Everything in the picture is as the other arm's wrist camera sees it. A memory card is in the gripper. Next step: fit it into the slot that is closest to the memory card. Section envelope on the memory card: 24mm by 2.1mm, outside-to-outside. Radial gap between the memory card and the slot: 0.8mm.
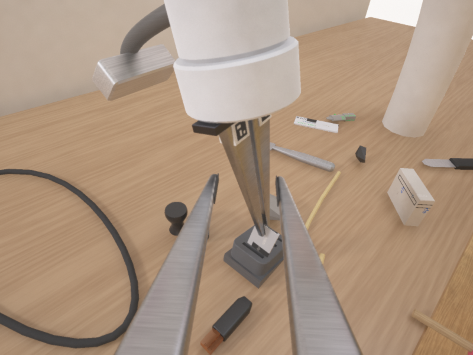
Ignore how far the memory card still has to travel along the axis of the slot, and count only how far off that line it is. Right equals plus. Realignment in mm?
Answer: -3.8 mm
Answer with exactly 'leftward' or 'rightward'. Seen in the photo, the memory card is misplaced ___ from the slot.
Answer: rightward
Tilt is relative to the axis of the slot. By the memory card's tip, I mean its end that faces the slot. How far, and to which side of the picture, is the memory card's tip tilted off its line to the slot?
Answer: 6° to the left
